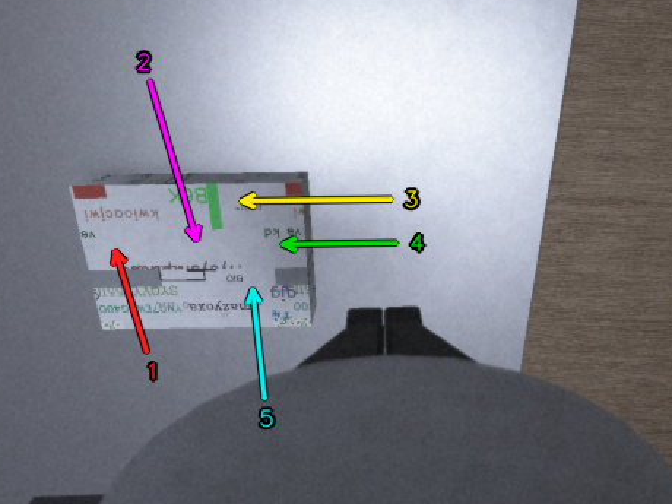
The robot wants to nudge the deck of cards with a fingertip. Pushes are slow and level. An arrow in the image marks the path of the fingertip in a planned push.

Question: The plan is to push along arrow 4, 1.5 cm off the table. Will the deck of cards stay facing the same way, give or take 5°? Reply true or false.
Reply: true
